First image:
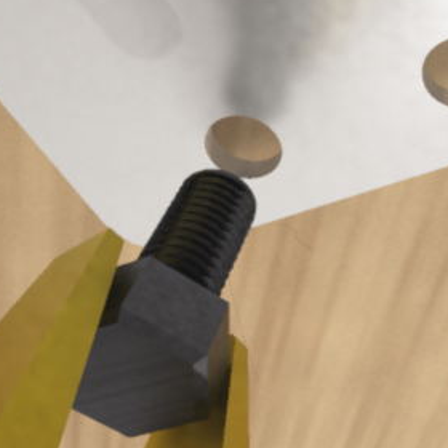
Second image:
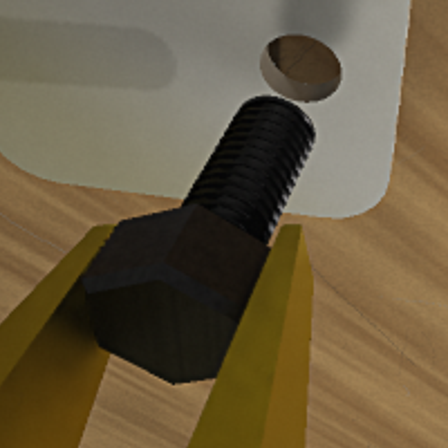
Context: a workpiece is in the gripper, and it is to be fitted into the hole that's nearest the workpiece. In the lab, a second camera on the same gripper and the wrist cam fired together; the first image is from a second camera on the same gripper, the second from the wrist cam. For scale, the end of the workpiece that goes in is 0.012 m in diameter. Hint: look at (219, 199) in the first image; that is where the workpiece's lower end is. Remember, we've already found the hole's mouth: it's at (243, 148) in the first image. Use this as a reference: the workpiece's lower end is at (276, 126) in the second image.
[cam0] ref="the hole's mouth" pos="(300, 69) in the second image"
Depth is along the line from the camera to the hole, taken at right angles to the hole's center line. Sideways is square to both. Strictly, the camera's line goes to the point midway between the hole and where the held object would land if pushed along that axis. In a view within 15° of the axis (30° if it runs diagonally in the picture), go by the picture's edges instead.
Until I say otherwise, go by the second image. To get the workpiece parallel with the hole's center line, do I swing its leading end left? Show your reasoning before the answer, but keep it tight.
Leading end at (276, 126)
30 mm back along its center line: (196, 279)
If it were straight, that would be at (221, 280)
The difference has a component of 24.3 px left
At about 8.83 px/mm, that's 24.3 / 8.83 = 2.8 mm
Its tail end leans asin(2.8 / 30) = 5° that way, so its leading end points right
Answer: yes
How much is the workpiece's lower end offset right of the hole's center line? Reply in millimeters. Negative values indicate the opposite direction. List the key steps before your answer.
Leading end at (276, 126), hole at (300, 69)
Gap along the axis ≈ 14.4 mm
Pushed straight in, it lands at (296, 71)
Its miss has a component of 3.3 px left
Scale that way ≈ 6.6 px/mm
Offset = 3.3 / 6.6 = 0.5 mm
Answer: -0.5
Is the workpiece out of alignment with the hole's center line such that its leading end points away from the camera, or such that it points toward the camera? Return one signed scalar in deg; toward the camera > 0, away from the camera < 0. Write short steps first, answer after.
Leading end at (276, 126)
30 mm back along its center line: (196, 279)
If it were straight, that would be at (221, 280)
The difference has a component of 7.1 px away from the camera
At about 5.56 px/mm, that's 7.1 / 5.56 = 1.3 mm
Its tail end leans asin(1.3 / 30) = 2° that way, so its leading end points toward the camera
Answer: 2
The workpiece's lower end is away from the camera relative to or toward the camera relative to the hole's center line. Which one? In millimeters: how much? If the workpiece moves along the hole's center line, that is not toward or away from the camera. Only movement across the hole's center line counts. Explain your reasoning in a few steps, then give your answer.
The second image: leading end at (276, 126), hole at (300, 69)
The first image: leading end at (219, 199), hole at (243, 148)
Let g be the gap along the axis, d the offset away from the second image's camera, and s the offset to the right in the second image
s ≈ -0.5 mm
In the second image it looks 9.0 mm out along the axis: 0.59 g + 0.81 d = 9.0
In the first image it looks -0.8 mm across the axis (right is positive): -0.86 d + 0.51 s = -0.8
Solving: g = 14.4 mm, d = 0.6 mm
Answer: away, 0.6 mm
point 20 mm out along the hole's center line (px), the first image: (216, 225)
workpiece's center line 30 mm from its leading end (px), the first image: (149, 334)
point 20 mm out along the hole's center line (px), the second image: (272, 149)
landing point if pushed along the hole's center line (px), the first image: (239, 146)
